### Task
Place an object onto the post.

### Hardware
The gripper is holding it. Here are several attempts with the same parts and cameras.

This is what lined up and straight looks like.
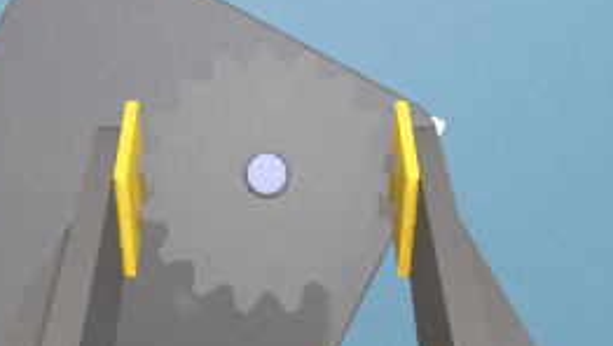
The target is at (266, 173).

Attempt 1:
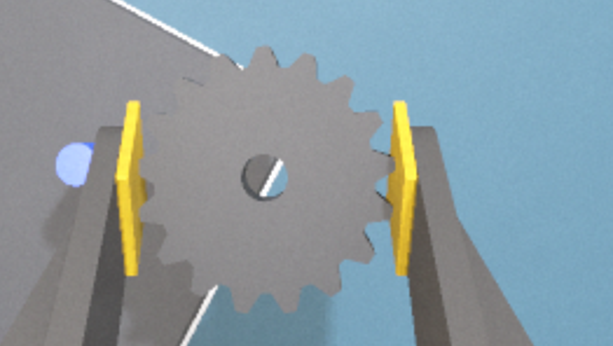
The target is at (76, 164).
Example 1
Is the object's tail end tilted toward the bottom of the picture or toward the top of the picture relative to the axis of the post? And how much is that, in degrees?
Down, 1°
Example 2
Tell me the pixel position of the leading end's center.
(268, 174)

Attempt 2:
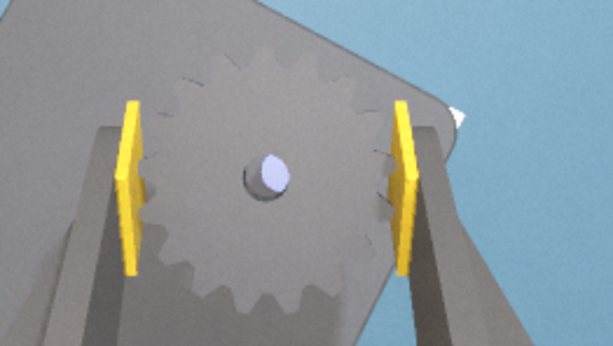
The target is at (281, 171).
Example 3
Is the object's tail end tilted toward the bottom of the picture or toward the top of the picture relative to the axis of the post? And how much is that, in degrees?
Down, 2°
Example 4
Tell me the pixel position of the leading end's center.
(267, 174)
